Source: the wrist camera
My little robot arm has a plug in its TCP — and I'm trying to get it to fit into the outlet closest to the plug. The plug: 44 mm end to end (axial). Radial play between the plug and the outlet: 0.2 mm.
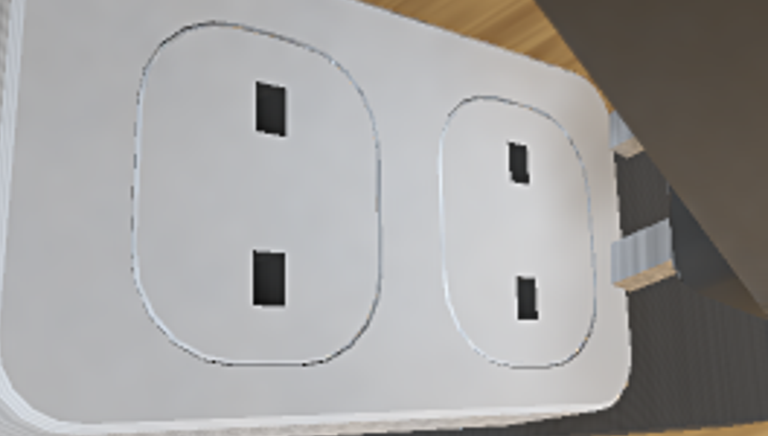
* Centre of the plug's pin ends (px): [616, 200]

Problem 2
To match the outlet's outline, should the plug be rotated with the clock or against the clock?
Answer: against

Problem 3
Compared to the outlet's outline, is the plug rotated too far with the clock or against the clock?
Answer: with

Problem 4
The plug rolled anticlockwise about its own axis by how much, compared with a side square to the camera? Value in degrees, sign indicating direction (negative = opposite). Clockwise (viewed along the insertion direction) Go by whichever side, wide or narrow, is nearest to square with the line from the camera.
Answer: -35

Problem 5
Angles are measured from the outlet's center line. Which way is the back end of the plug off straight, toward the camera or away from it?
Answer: Toward the camera, by 2°.

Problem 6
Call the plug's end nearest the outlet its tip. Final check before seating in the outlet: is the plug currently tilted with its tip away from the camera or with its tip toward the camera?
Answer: It is tilted with its tip 2° away from the camera.
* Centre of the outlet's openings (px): [522, 229]
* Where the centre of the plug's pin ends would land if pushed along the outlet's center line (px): [515, 228]

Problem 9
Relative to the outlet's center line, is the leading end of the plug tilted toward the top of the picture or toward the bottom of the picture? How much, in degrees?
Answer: 7° down

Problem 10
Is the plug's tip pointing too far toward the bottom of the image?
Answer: Yes
